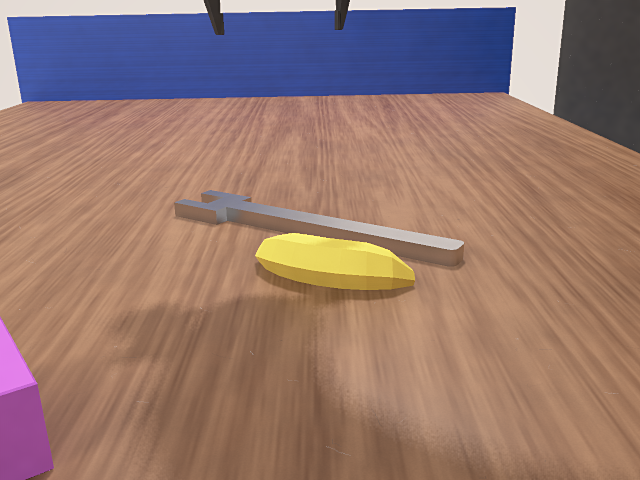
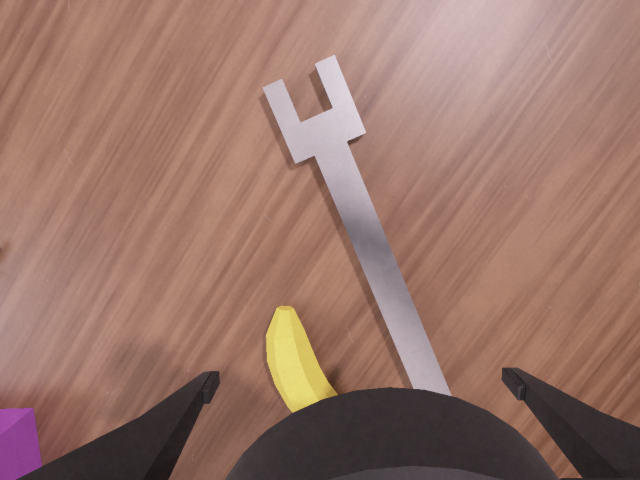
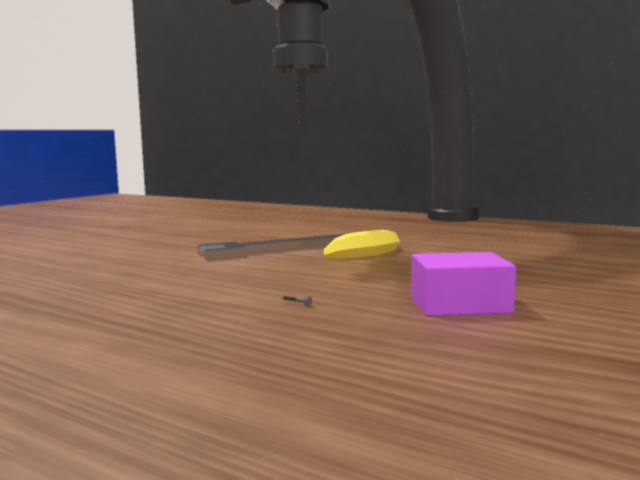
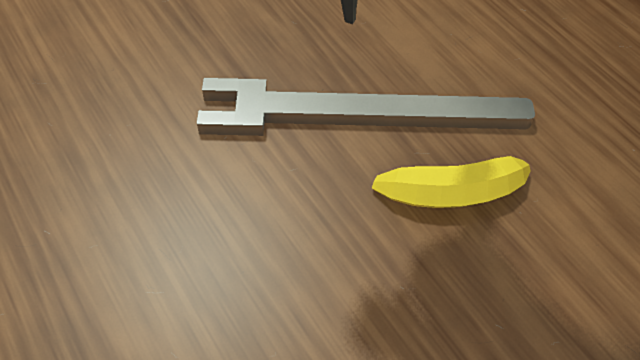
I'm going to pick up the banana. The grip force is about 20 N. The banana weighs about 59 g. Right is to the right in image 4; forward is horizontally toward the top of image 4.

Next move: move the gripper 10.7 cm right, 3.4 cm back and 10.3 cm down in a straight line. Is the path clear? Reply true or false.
true
